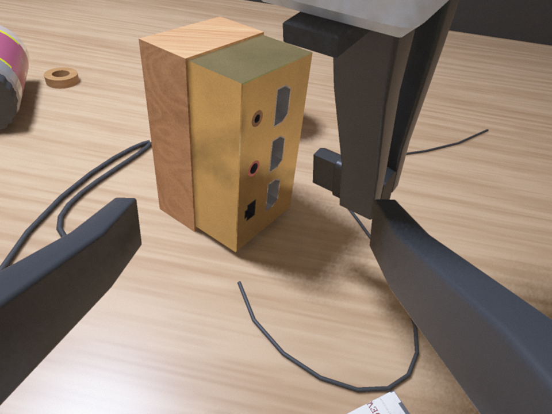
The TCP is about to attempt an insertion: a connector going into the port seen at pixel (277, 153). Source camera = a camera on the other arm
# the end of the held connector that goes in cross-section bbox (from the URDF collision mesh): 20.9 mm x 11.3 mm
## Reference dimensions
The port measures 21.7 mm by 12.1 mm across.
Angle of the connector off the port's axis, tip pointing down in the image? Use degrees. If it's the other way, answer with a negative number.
2
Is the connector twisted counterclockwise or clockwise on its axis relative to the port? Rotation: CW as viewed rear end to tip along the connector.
counterclockwise
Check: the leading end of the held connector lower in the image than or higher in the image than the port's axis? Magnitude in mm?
higher, 5.1 mm
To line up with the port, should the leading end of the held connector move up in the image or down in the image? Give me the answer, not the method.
down
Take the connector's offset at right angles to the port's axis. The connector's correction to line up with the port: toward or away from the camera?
Away
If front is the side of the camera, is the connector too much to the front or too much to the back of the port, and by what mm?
Too much to the front, 8.2 mm.
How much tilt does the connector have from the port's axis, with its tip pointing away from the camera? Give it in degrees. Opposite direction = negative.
1
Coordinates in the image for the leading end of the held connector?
(318, 163)
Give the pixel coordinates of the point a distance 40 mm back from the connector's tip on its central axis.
(383, 192)
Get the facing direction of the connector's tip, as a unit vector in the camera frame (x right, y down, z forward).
[-0.80, -0.42, 0.43]
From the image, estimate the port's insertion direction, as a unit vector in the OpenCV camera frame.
[-0.79, -0.45, 0.41]
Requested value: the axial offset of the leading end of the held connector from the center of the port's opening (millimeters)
30.3 mm
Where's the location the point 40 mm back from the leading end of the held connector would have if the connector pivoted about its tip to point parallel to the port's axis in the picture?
(383, 194)
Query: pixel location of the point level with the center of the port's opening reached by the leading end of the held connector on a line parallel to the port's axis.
(275, 142)
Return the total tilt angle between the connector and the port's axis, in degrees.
2 degrees
